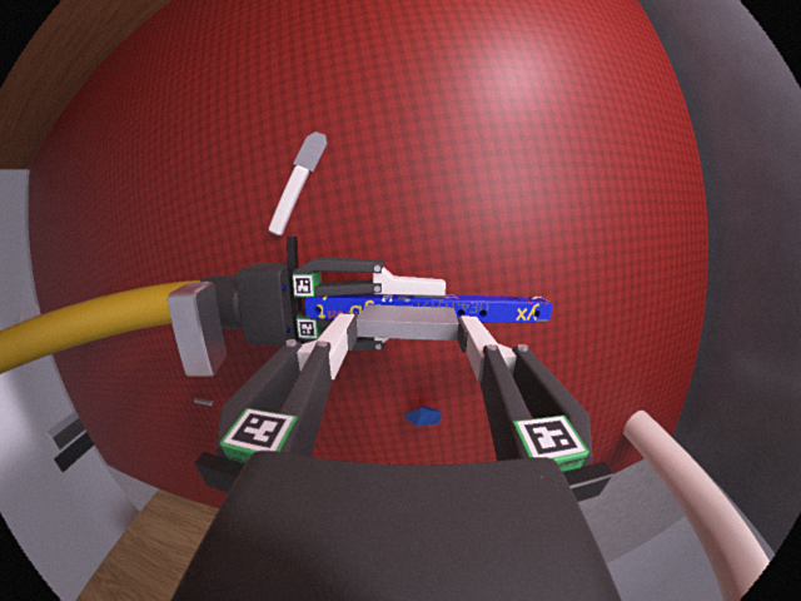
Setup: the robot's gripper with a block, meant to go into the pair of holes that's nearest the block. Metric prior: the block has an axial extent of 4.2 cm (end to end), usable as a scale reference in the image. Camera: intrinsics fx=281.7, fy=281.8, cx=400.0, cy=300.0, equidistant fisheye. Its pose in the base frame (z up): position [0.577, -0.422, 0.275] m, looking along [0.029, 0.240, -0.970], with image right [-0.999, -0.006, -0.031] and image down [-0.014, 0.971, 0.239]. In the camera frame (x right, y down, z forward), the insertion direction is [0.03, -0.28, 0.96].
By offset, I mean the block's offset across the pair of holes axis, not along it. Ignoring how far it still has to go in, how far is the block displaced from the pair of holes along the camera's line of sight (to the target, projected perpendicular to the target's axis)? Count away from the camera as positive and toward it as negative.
-7 mm

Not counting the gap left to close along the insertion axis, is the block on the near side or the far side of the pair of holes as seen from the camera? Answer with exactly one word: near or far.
near

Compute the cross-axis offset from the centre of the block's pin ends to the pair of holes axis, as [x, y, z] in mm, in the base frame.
[-14.9, 4.6, -0.2]

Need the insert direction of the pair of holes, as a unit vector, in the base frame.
[0.00, -0.04, -1.00]

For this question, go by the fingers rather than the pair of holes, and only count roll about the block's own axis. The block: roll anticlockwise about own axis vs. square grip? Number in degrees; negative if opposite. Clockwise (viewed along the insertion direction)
0

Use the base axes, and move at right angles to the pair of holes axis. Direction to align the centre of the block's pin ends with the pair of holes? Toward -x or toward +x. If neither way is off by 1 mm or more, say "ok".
-x

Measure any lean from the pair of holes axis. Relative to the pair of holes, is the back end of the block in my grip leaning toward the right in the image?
No

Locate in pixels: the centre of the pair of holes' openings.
(430, 312)

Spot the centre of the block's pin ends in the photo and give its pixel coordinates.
(410, 308)

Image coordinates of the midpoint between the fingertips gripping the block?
(407, 325)

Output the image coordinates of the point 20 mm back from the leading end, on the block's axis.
(409, 317)

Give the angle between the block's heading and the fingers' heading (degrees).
3

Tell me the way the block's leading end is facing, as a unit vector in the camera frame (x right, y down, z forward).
[0.08, -0.27, 0.96]

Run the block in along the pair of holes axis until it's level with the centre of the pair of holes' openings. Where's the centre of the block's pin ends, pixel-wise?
(410, 306)

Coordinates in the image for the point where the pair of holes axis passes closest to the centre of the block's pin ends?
(431, 315)

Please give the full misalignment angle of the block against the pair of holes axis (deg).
3

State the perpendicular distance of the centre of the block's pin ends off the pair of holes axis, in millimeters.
16
